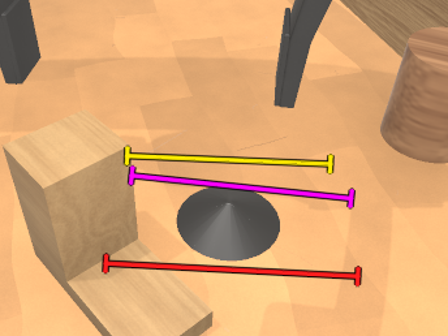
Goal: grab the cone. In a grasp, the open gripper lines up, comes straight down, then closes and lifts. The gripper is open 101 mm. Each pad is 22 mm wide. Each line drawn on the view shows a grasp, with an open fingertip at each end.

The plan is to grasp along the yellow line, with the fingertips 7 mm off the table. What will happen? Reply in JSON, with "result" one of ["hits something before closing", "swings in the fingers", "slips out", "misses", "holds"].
{"result": "misses"}
